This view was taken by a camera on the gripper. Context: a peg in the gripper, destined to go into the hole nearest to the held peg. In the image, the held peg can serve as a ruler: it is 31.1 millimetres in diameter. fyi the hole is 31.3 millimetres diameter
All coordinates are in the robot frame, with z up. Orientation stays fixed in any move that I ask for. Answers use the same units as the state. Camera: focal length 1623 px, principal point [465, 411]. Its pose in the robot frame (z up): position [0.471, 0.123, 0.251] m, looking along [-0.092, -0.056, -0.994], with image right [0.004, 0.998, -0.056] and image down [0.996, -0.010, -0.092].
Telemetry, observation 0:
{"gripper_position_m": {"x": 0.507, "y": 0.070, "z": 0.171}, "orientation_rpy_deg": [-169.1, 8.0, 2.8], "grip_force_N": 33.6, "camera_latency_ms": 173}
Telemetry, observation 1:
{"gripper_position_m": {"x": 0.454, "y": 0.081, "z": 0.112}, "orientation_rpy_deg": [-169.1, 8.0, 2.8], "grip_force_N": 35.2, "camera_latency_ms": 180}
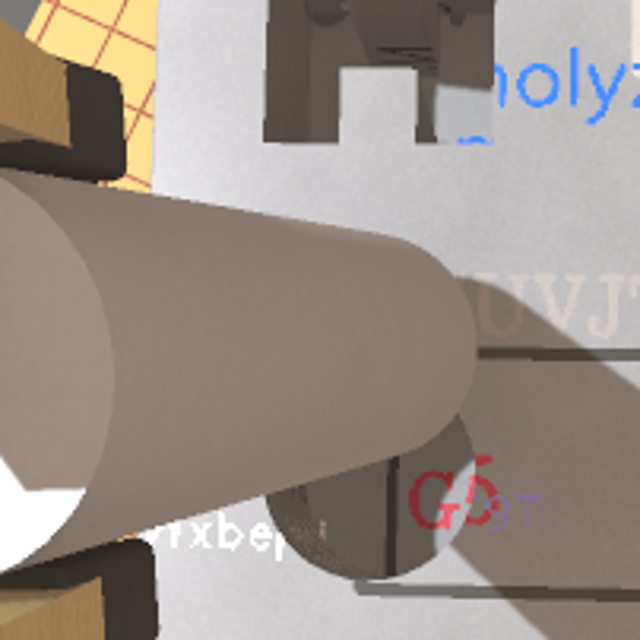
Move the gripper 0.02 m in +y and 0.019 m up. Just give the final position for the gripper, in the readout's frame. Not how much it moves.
{"x": 0.454, "y": 0.101, "z": 0.131}
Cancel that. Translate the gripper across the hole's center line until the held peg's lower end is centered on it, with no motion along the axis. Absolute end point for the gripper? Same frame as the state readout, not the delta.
{"x": 0.471, "y": 0.079, "z": 0.112}
